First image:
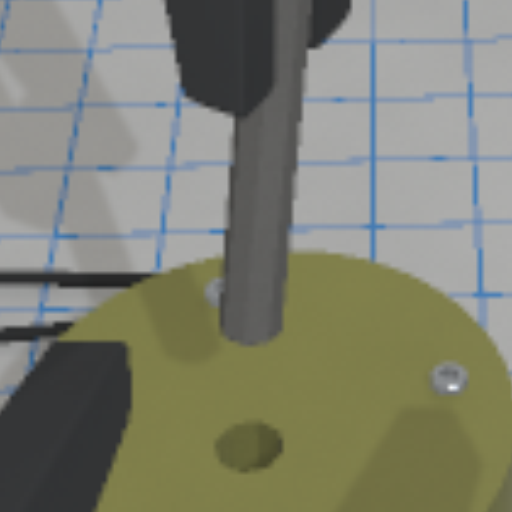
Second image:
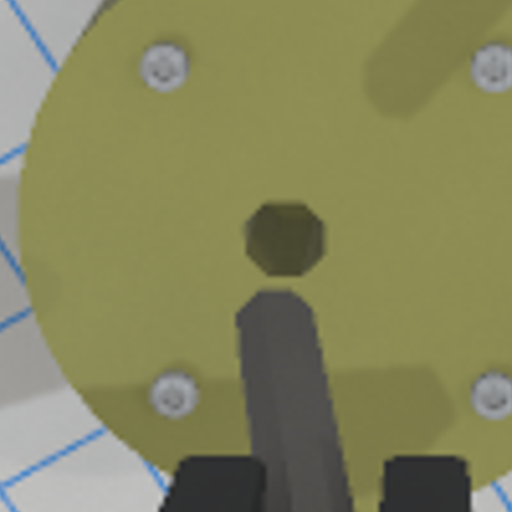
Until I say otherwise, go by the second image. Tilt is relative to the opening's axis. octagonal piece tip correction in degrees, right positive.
9
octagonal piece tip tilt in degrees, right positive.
-9
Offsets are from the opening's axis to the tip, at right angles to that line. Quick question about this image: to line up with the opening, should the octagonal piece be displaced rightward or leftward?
It should be displaced leftward.
